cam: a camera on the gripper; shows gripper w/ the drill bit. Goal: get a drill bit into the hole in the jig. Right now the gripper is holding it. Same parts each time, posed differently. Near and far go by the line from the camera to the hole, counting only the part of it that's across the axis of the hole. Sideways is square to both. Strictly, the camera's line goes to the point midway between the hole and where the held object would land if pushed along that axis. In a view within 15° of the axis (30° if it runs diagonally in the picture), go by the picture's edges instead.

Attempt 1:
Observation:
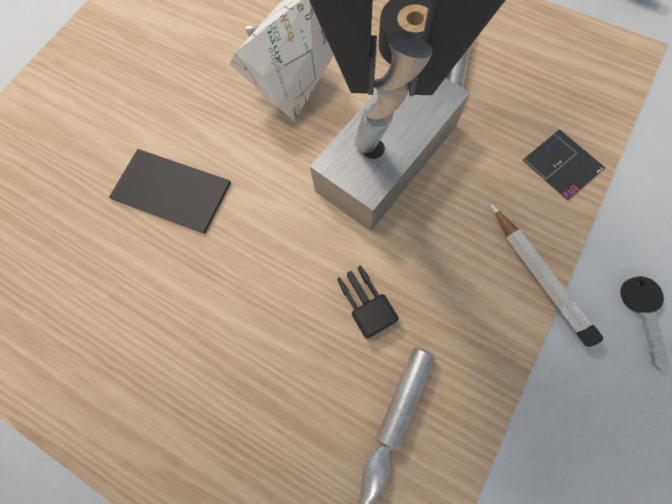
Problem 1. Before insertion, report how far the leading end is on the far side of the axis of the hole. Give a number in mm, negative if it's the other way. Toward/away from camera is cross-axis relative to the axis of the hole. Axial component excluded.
+2.6

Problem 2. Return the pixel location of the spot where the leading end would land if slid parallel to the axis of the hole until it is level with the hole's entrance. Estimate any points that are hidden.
(365, 144)

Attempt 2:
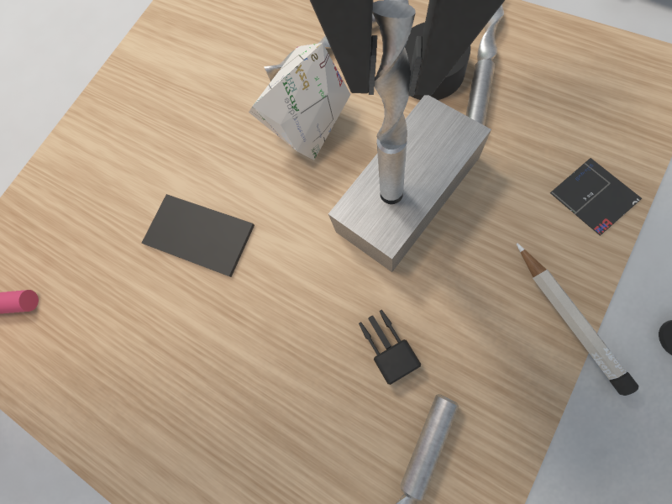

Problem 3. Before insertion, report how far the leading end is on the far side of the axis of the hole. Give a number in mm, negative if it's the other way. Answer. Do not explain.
0.0

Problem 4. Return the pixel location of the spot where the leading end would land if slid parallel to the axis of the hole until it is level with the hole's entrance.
(391, 193)

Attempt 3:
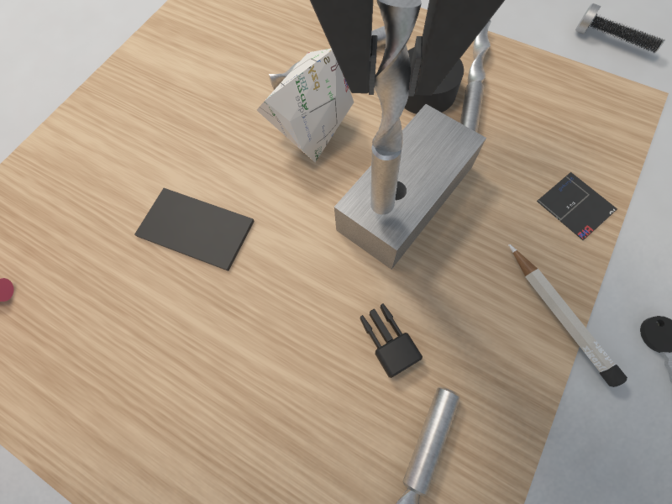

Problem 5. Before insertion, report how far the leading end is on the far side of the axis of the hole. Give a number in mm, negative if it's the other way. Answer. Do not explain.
-16.4

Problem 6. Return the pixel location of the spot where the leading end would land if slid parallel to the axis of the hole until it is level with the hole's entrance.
(380, 214)

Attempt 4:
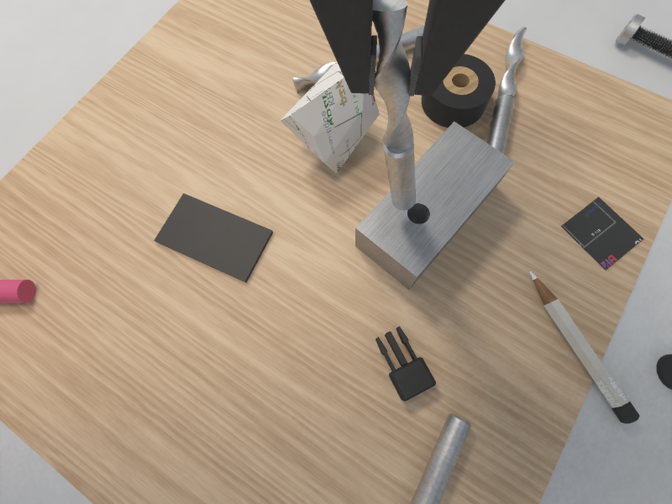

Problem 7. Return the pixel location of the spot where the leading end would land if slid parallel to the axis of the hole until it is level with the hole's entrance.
(400, 211)

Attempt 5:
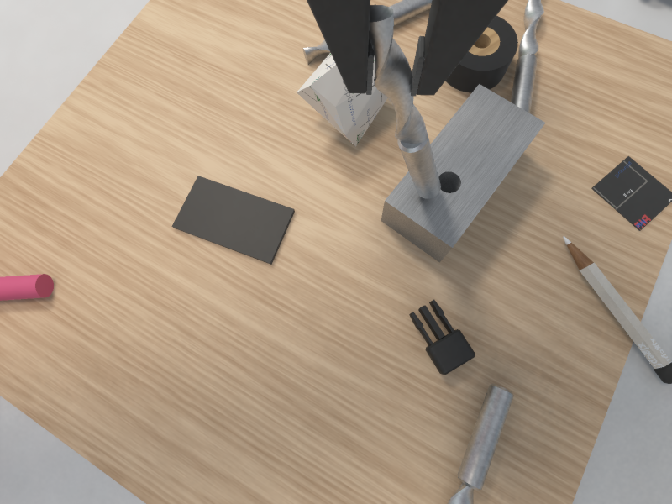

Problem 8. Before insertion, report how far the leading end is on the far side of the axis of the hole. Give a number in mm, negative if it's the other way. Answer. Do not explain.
-10.6

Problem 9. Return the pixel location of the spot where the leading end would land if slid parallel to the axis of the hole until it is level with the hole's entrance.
(427, 192)

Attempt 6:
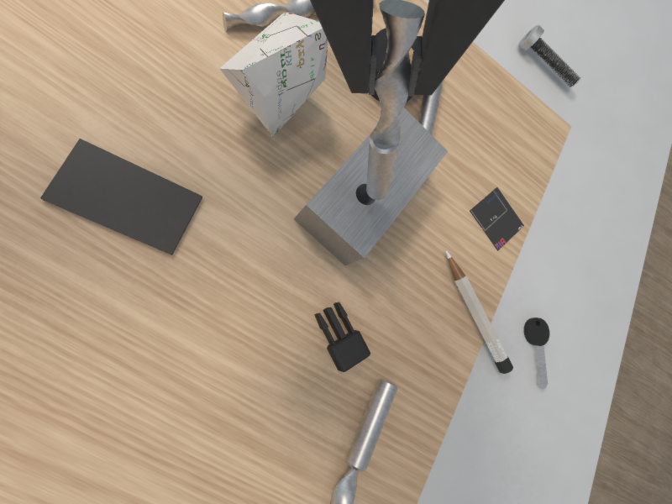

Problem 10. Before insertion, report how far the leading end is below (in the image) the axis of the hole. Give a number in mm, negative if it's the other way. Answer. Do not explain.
+1.6

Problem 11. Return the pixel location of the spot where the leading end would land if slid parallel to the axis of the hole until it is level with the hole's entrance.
(368, 197)

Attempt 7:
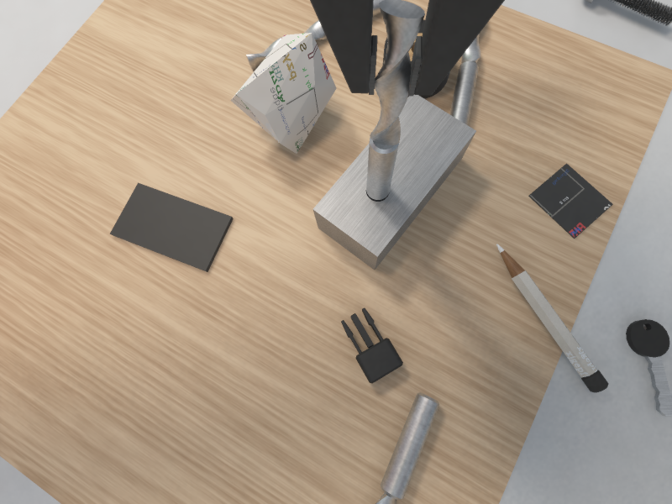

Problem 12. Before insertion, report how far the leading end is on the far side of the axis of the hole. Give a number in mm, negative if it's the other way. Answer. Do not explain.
0.0

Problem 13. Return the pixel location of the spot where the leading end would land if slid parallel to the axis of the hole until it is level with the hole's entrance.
(377, 190)

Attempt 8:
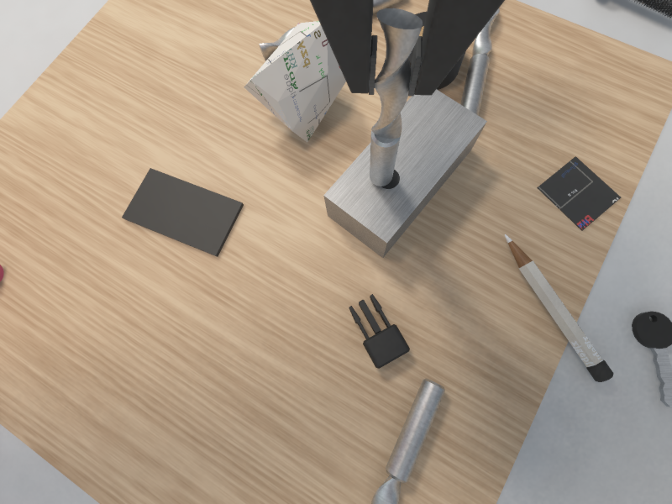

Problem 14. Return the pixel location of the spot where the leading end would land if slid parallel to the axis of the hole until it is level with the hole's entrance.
(380, 177)
